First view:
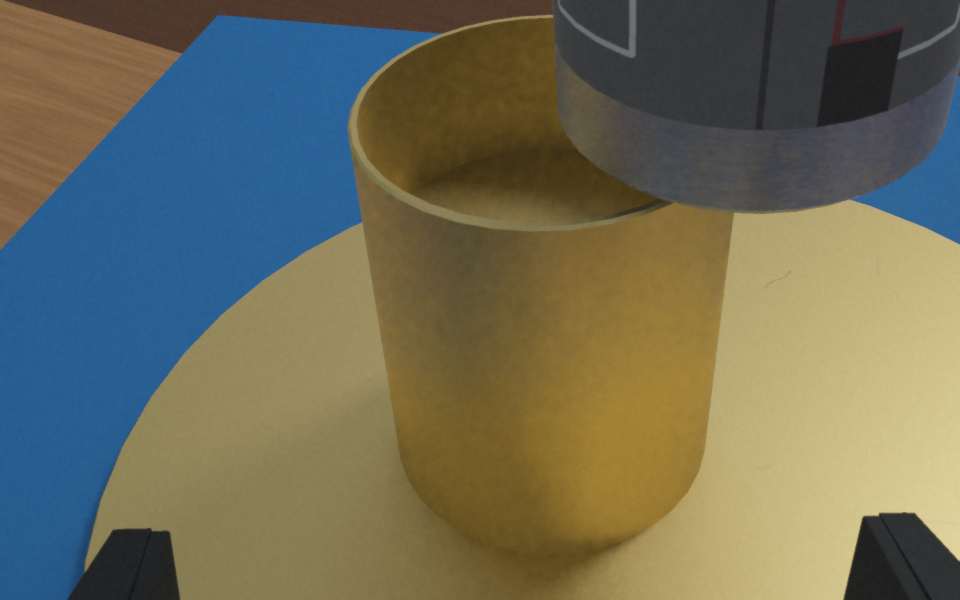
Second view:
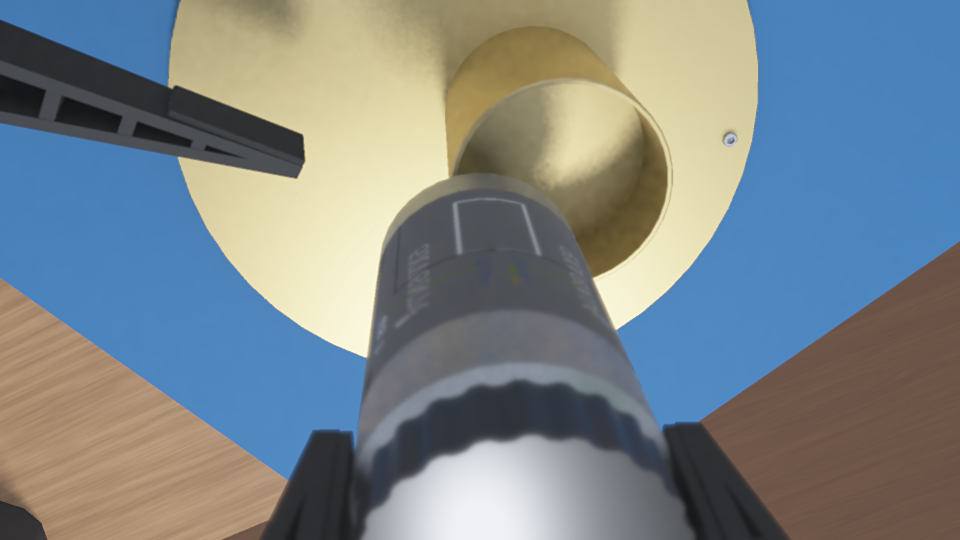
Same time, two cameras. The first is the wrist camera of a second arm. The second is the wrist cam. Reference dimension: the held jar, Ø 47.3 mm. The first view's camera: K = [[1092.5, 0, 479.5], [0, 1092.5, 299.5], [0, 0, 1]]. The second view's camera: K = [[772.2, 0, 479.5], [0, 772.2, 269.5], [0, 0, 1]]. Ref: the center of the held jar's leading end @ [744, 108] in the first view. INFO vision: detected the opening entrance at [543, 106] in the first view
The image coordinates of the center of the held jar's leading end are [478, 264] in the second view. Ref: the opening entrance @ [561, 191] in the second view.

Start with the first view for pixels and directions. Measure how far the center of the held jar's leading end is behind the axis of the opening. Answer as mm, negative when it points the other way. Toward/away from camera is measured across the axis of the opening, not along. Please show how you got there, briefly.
The first view: leading end at [744, 108], opening at [543, 106]
The second view: leading end at [478, 264], opening at [561, 191]
Let g be the gap along the axis, d the offset away from the first view's camera, and s the offset to the right in the first view
s ≈ 25.9 mm
In the first view it looks -1.0 mm out along the axis: 0.85 g + 0.52 d - 0.05 s = -1.0
In the second view it looks 8.5 mm out along the axis: 0.4 g + 0.82 d + 0.41 s = 8.5
Solving: g = 2.7 mm, d = -3.9 mm
Final answer: -3.9

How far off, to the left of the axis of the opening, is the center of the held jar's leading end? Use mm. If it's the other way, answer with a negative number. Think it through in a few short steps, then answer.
Leading end at [744, 108], opening at [543, 106]
Gap along the axis ≈ 3.1 mm
Pushed straight in, it lands at [742, 128]
Its miss has a component of 199.5 px to the right
Scale that way ≈ 7.69 px/mm
Offset = 199.5 / 7.69 = 25.9 mm
Final answer: -25.9

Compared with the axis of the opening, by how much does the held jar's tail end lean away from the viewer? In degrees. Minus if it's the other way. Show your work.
Leading end at [744, 108]
10 mm back along its center line: [751, 37]
If it were straight, that would be at [753, 36]
The difference has a component of 0.6 px toward the viewer
At about 4.08 px/mm, that's 0.6 / 4.08 = 0.1 mm
Its tail end leans asin(0.1 / 10) = 1° that way, so its leading end points away from the viewer
Final answer: -1
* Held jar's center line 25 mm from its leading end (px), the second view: [485, 314]
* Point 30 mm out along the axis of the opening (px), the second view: [584, 246]
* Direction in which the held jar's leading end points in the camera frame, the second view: [-0.06, -0.43, 0.90]
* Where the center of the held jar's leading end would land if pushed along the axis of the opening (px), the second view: [477, 258]

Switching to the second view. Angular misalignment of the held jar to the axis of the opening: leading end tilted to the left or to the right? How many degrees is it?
Left, 1°

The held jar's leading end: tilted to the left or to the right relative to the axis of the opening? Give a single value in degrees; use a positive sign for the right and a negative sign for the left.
-1
